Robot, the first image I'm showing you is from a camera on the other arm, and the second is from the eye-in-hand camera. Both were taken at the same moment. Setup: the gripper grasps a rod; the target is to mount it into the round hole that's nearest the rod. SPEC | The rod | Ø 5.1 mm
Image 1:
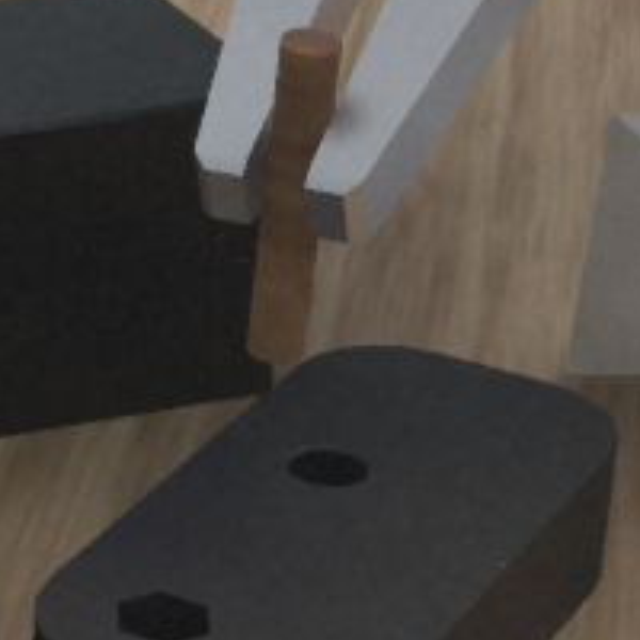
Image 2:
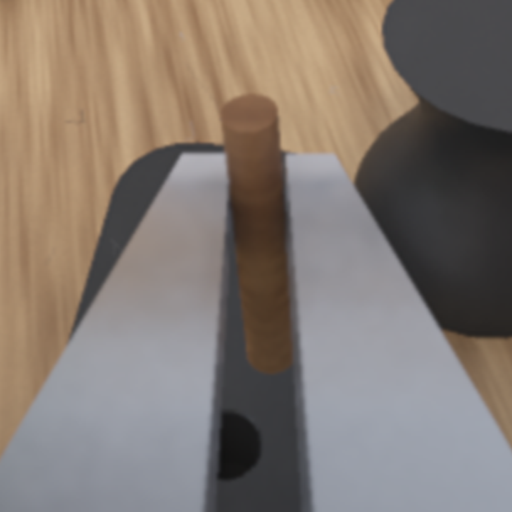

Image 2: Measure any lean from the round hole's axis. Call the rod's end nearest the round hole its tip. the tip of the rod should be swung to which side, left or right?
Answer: left
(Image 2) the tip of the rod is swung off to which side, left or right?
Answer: right
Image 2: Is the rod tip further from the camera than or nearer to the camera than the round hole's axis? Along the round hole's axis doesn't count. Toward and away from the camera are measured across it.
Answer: further
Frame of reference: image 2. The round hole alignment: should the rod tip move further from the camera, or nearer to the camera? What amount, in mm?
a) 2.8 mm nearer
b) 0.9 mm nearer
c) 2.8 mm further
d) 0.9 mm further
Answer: a
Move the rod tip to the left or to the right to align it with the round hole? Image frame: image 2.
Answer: left
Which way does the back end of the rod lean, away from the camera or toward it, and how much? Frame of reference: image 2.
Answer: Away from the camera, 6 degrees.
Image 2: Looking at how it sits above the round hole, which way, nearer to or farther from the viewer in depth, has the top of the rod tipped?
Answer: Away from the viewer
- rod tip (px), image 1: (276, 348)
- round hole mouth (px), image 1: (327, 465)
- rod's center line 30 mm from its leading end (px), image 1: (309, 53)
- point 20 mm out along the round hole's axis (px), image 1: (344, 268)
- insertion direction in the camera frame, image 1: [0.04, 0.91, 0.42]
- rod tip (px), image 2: (271, 351)
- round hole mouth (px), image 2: (227, 443)
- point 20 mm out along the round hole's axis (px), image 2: (223, 332)
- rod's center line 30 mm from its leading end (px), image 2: (250, 123)
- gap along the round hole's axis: 12.3 mm
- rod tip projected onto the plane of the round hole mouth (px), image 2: (271, 416)
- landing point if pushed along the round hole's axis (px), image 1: (267, 467)
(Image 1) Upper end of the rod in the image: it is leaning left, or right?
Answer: right
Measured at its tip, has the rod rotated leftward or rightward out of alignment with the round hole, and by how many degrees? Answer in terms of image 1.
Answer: Leftward, 2°
